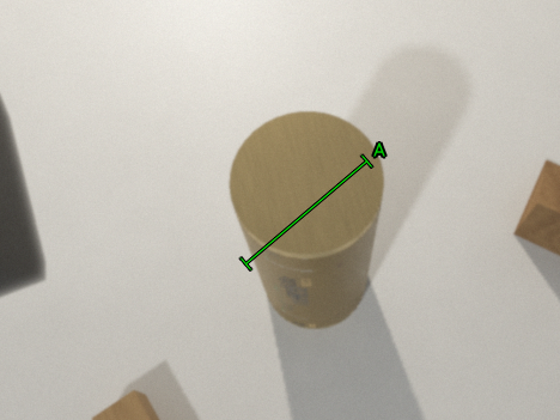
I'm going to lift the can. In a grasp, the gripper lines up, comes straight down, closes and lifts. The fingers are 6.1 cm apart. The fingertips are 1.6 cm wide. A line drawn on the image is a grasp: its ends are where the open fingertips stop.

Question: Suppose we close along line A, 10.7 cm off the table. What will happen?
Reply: It's held firmly, and lifts cleanly.
